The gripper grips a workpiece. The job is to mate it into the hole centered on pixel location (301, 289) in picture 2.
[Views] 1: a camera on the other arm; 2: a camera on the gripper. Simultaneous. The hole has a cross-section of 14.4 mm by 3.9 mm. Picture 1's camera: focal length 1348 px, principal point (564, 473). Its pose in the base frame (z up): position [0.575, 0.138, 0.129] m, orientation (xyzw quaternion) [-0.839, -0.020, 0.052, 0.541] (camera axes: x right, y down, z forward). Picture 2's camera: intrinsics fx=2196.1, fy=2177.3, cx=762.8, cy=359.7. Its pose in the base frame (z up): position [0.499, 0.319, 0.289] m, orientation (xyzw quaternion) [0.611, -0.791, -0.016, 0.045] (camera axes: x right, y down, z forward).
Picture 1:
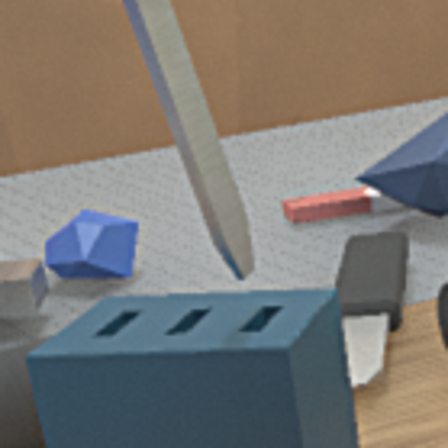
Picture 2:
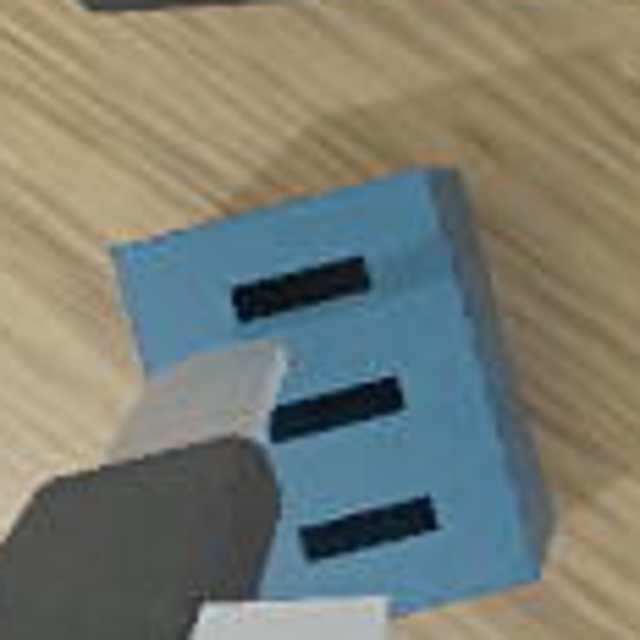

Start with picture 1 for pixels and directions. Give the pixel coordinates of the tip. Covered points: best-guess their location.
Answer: (247, 275)
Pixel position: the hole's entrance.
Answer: (261, 318)
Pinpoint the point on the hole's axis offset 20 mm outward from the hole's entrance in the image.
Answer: (243, 204)
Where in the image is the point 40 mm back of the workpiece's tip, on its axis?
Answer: (164, 48)
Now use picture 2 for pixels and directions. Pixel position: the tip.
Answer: (228, 350)
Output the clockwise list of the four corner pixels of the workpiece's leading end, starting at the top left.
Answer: (197, 352), (257, 337), (260, 348), (200, 362)
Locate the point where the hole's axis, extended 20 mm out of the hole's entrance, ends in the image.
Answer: (267, 299)
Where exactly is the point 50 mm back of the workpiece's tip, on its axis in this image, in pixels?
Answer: (158, 502)
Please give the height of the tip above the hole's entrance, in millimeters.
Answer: 5.7 mm
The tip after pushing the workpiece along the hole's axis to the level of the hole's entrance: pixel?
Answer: (239, 346)
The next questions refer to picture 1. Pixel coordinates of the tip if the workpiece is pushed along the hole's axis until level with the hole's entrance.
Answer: (252, 306)
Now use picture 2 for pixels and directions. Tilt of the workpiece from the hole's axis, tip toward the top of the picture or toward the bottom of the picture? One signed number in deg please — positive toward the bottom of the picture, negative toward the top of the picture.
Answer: -10
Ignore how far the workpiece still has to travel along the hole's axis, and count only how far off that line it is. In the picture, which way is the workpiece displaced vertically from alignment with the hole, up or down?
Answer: Down
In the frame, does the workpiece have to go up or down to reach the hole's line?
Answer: It has to go up in the frame.
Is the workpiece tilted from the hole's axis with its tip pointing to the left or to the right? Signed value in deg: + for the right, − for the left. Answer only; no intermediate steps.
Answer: -4
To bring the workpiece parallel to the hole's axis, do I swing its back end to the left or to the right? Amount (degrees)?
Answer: Left, 4°
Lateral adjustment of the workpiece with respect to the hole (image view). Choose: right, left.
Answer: Right
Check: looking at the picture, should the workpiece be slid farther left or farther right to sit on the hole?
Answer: Farther right
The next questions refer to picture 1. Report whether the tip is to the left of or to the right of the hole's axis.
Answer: Left
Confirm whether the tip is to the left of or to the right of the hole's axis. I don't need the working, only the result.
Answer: Left
